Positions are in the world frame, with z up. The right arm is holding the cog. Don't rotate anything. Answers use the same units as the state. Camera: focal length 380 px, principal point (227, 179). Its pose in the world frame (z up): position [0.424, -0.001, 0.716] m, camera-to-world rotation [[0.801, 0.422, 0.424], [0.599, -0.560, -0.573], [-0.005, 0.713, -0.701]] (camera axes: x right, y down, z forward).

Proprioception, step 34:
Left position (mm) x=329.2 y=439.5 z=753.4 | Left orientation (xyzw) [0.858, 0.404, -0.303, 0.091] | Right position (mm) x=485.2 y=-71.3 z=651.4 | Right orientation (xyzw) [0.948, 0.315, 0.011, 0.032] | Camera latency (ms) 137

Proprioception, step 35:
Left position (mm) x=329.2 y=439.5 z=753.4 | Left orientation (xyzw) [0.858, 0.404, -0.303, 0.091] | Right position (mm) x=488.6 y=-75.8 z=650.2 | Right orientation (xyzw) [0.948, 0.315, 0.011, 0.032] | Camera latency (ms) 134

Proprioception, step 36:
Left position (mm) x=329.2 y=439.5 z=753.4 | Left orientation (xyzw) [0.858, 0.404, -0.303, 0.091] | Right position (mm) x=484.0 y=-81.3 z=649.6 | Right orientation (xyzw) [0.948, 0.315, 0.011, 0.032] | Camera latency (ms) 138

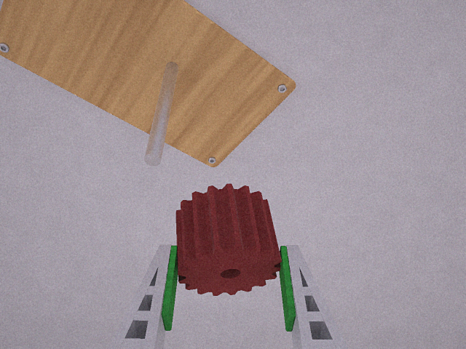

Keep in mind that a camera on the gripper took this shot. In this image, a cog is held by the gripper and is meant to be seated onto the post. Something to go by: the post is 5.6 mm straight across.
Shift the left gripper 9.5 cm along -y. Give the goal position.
x=329.2 y=344.5 z=753.4
